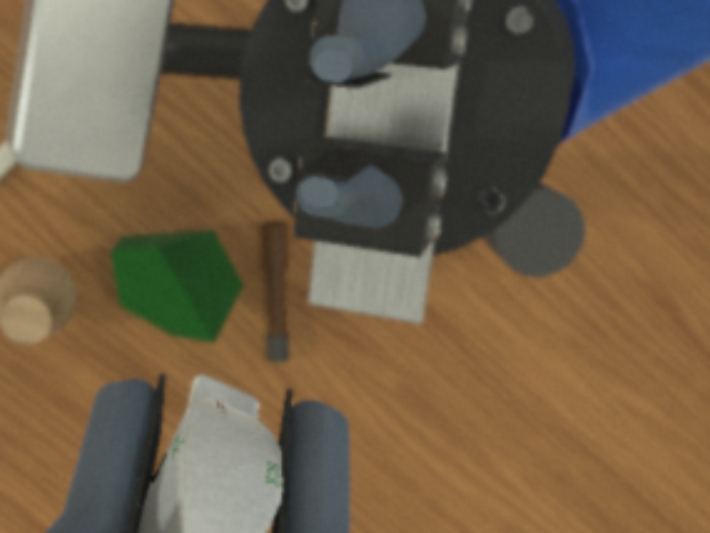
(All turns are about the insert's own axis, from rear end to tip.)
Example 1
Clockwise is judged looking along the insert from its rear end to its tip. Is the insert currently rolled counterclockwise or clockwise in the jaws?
clockwise
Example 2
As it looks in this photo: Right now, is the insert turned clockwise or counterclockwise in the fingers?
clockwise
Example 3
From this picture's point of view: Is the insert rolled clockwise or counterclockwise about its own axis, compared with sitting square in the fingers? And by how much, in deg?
18.8 degrees clockwise
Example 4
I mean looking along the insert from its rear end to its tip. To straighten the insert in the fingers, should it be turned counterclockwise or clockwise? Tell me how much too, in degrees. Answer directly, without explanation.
18.8 degrees counterclockwise
